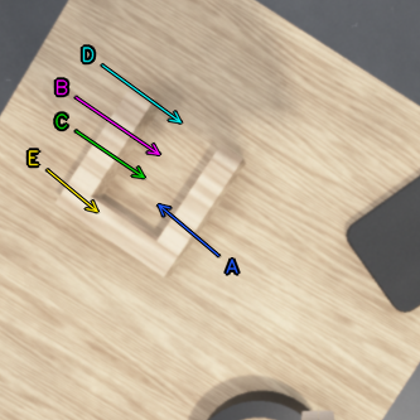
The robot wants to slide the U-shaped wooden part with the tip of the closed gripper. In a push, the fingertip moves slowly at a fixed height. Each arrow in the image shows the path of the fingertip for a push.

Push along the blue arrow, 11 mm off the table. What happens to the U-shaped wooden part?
It slides along with almost no turn.
